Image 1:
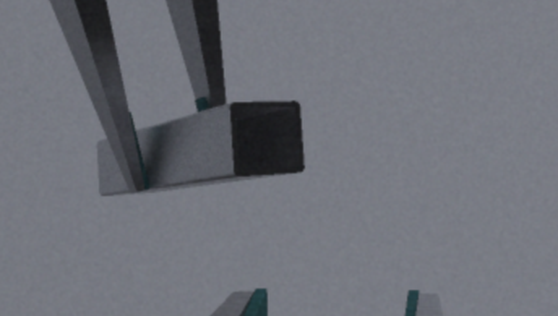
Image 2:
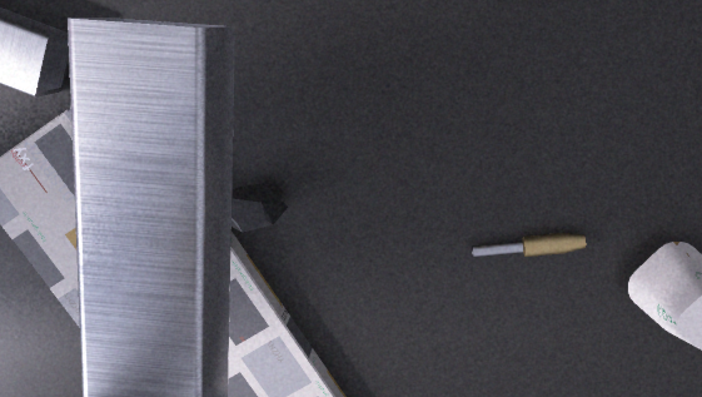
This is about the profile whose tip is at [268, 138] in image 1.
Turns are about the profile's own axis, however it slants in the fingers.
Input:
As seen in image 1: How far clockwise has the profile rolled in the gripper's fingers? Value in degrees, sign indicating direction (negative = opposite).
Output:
10
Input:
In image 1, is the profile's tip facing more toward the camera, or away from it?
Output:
Toward
